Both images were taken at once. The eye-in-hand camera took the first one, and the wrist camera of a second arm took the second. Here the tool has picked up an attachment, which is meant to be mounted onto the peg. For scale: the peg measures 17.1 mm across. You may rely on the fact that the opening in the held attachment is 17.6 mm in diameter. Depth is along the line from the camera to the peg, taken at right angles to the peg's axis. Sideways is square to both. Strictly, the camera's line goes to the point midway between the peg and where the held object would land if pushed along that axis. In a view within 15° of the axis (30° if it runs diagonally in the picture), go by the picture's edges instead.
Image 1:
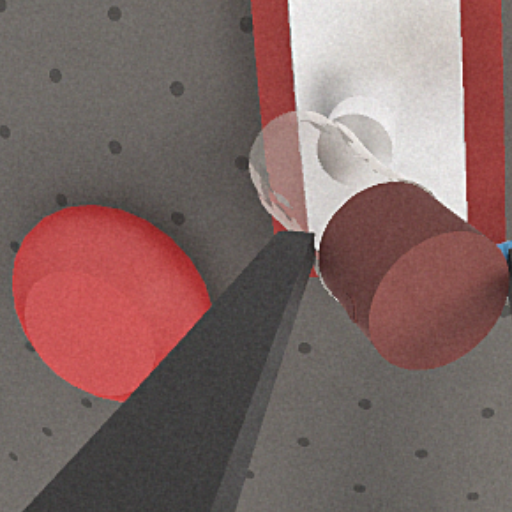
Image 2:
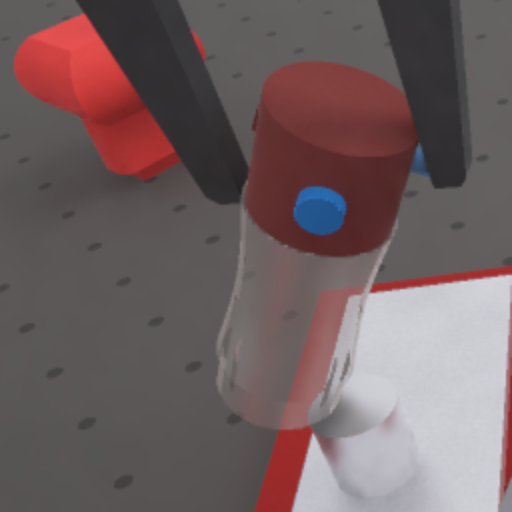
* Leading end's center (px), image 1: (297, 158)
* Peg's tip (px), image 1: (354, 150)
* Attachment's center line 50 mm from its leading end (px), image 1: (401, 263)
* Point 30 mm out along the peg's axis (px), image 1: (338, 200)
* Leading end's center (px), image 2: (280, 384)
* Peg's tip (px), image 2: (352, 405)
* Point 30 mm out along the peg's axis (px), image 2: (299, 281)
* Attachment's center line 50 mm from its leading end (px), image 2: (329, 176)
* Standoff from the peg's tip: 7.0 mm
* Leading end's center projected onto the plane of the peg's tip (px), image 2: (293, 410)
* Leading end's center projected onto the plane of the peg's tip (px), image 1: (303, 149)

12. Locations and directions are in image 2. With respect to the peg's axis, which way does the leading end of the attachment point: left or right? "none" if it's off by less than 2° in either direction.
Left

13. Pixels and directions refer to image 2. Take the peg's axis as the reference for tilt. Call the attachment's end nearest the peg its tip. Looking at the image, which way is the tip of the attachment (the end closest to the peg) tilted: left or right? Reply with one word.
left

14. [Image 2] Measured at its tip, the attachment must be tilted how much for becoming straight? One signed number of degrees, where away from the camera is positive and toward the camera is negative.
-17°

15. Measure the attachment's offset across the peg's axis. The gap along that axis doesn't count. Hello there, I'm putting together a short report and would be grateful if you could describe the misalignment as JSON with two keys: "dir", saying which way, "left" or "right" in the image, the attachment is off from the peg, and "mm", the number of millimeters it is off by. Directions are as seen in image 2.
{"dir": "left", "mm": 10.2}

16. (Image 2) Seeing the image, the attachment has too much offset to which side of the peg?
The left
